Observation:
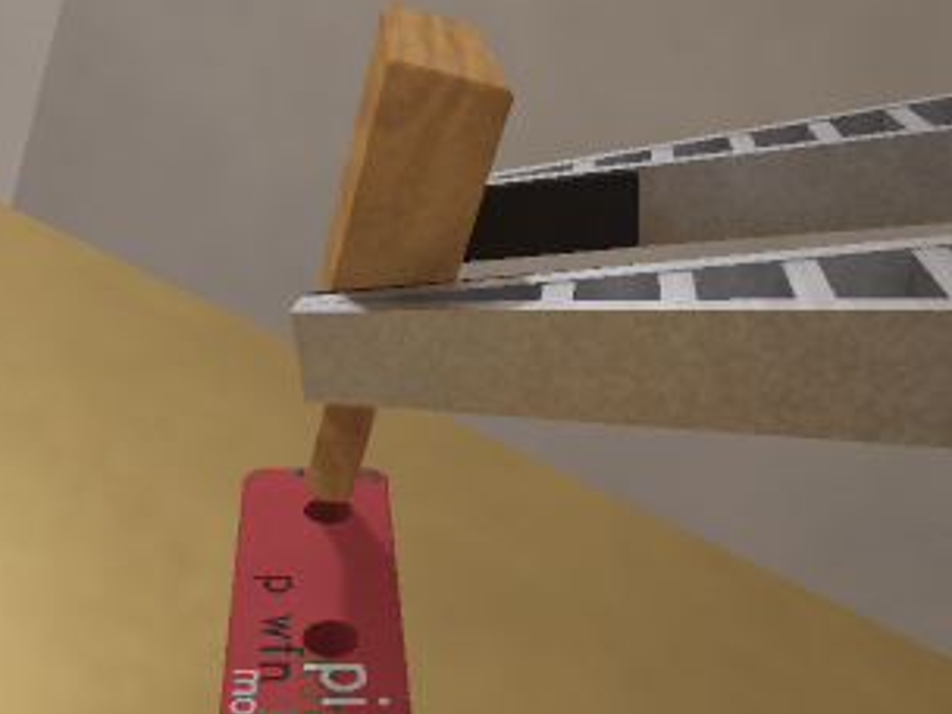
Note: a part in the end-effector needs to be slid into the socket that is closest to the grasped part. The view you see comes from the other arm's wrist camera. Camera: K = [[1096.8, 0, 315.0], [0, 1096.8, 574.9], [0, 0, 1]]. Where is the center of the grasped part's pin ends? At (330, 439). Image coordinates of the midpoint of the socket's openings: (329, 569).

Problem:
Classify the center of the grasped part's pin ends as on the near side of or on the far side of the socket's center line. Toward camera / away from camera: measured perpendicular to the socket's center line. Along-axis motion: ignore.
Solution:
far side
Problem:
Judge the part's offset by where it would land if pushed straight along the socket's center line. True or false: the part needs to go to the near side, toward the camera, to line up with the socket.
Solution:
True
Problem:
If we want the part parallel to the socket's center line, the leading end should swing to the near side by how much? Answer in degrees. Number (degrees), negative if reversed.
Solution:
-2
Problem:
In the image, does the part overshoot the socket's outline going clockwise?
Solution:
Yes.
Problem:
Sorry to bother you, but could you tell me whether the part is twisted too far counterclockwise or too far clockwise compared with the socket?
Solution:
Clockwise
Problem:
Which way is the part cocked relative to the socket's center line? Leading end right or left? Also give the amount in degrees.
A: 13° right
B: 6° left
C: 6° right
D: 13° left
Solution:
D
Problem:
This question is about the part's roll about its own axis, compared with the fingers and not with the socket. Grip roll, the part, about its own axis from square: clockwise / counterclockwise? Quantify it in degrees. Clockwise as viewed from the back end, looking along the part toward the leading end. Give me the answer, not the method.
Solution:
12° counterclockwise
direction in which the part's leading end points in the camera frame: [-0.23, 0.80, 0.55]
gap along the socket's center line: 12.0 mm
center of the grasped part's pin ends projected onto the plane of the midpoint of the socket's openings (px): (330, 527)
